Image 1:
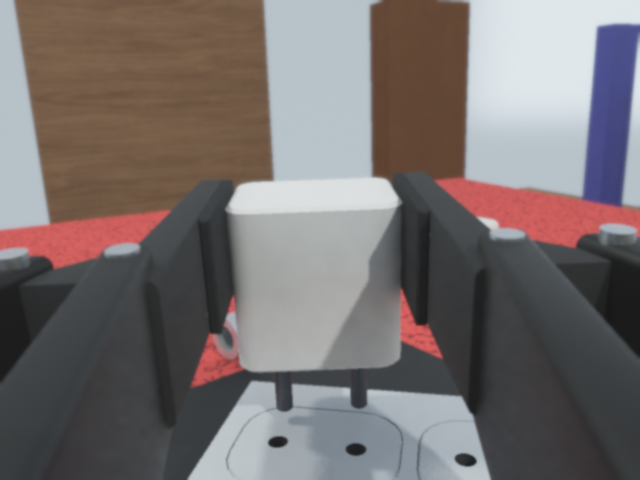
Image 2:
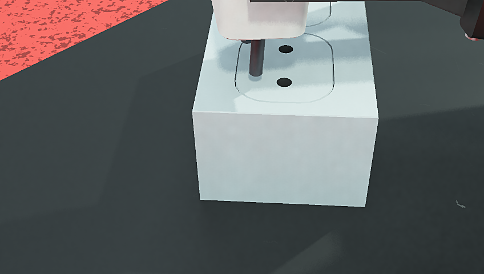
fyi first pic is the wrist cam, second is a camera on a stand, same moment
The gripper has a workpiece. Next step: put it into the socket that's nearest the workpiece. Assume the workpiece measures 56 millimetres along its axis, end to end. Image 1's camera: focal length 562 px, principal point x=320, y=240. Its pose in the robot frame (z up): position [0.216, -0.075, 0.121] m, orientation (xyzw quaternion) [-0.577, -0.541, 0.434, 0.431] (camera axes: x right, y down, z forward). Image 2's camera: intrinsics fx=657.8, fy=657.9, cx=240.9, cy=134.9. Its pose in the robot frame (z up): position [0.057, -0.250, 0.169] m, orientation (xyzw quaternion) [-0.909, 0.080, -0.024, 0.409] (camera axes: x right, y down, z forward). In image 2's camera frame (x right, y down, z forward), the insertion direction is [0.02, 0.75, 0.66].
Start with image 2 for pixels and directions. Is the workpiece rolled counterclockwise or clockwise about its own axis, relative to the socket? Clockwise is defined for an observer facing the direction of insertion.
counterclockwise
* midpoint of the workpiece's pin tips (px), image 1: x=321, y=406
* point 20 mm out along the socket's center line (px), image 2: x=286, y=13
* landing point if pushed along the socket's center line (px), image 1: x=322, y=418
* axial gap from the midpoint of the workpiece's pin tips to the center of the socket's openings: 4 mm
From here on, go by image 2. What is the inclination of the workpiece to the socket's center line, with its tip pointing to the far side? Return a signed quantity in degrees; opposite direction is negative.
-1
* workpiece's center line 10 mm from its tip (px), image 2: x=252, y=31
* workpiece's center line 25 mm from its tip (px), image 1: x=318, y=318
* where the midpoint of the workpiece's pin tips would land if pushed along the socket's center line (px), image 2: x=251, y=65
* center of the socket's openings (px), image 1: x=316, y=445
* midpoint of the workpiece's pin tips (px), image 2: x=250, y=56
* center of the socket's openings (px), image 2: x=285, y=65
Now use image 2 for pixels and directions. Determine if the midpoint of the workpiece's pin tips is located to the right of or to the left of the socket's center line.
left
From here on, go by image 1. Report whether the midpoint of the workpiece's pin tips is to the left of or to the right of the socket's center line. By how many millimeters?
2 mm right
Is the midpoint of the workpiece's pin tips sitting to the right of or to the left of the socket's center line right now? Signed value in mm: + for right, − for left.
+2
